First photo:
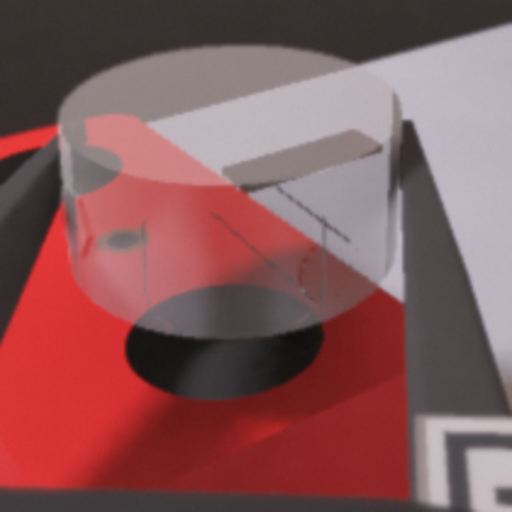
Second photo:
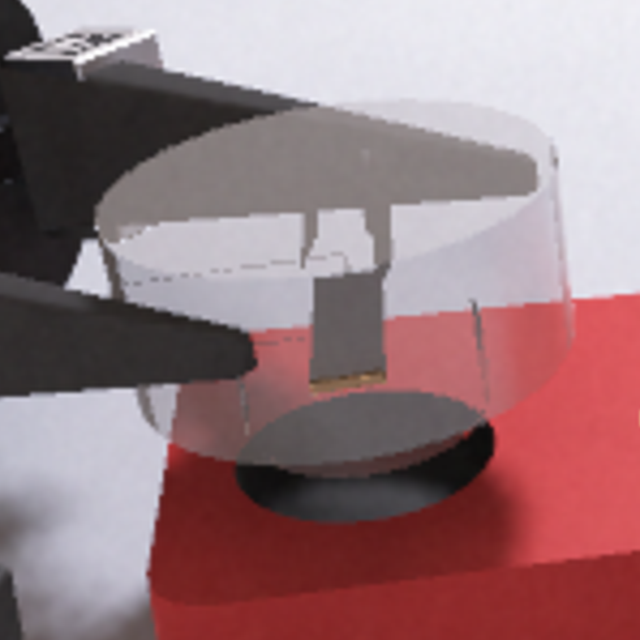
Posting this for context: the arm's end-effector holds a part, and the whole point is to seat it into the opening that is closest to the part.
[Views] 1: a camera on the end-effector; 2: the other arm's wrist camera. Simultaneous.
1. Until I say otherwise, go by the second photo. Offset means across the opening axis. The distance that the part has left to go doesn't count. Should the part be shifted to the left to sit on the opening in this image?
Yes
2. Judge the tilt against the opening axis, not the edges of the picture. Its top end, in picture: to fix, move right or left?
right
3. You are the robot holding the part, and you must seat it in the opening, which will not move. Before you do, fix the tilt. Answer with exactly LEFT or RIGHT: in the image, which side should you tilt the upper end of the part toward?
RIGHT
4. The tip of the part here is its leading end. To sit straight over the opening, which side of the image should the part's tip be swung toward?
Left
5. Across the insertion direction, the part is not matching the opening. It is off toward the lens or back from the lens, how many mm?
Toward the lens, 3.3 mm.
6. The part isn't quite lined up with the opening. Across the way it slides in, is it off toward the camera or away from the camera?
toward
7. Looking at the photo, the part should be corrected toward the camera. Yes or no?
No
